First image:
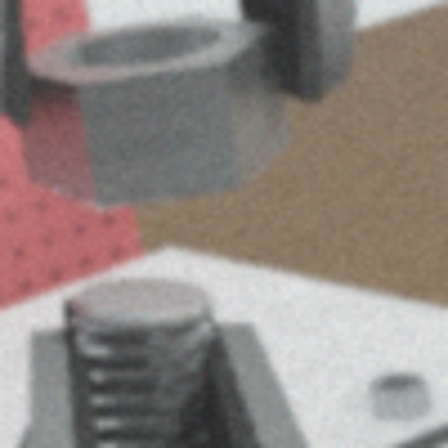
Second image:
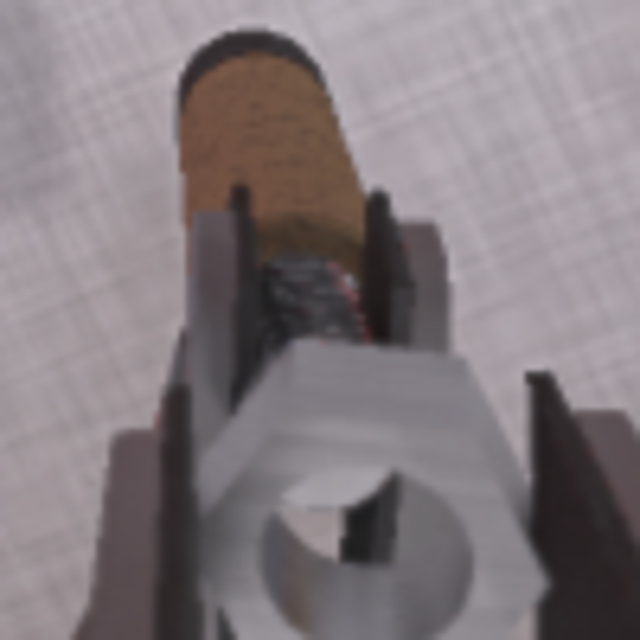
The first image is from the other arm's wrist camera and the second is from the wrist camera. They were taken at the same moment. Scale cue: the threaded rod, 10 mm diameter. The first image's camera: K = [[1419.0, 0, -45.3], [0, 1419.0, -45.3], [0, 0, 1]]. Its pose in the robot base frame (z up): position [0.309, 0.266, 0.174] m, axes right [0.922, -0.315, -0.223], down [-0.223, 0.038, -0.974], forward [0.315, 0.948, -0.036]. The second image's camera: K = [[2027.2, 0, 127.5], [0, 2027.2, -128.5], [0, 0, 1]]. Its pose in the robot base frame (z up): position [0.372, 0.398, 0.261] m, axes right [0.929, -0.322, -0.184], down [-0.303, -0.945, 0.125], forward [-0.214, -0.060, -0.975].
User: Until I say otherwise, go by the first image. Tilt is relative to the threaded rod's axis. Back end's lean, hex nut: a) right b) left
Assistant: b
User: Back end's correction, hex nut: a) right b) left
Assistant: a
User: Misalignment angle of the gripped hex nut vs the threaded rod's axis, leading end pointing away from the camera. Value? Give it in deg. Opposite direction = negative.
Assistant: 7
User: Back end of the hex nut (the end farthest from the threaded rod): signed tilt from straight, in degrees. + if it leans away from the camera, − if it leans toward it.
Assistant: -7°
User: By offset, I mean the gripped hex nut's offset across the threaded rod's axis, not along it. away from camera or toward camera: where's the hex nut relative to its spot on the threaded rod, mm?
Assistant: away from camera, 1.6 mm
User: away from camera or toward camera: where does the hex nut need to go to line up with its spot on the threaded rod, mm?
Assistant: toward camera, 1.6 mm
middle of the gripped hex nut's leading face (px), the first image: (159,164)
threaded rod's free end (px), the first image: (141,295)
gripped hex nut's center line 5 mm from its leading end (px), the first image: (148,95)
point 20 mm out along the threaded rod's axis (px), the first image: (128,5)
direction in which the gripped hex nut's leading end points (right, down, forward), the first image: [0.17, 0.98, 0.14]
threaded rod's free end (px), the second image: (321,437)
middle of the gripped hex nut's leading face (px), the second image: (368,477)
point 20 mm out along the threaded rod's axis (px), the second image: (355,600)
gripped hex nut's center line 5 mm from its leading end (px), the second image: (366,526)
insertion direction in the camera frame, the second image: [0.01, -0.13, 0.99]
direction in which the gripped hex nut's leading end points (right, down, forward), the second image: [0.13, -0.23, 0.97]
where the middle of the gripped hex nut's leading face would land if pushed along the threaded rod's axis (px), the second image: (352,415)
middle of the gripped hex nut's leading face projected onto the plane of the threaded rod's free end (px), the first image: (164,288)
